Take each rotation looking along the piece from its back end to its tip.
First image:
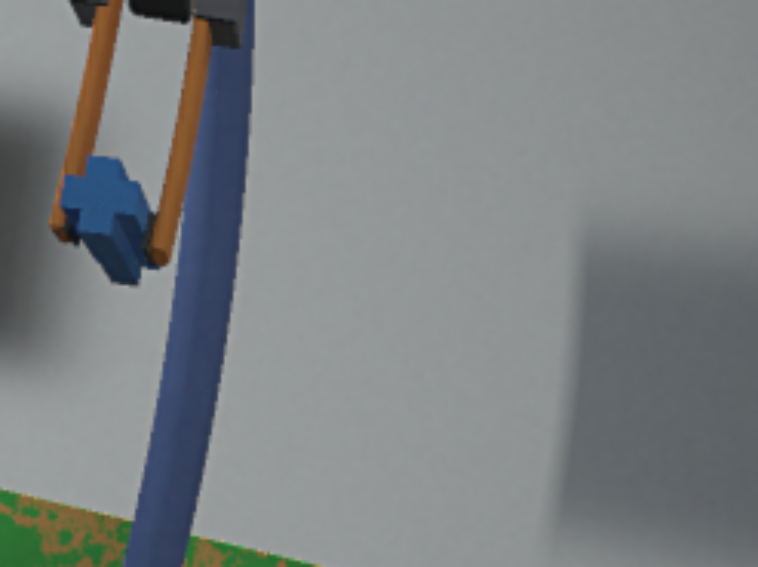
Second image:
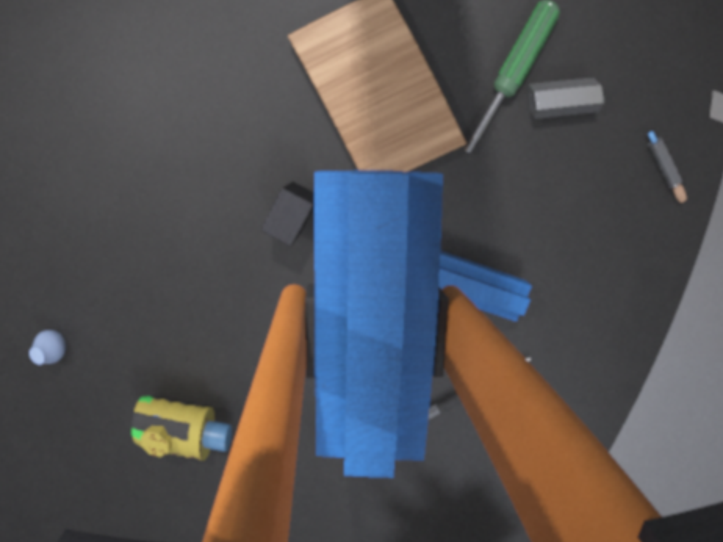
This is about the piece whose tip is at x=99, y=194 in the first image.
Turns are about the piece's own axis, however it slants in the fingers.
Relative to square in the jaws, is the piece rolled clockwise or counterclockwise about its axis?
Clockwise
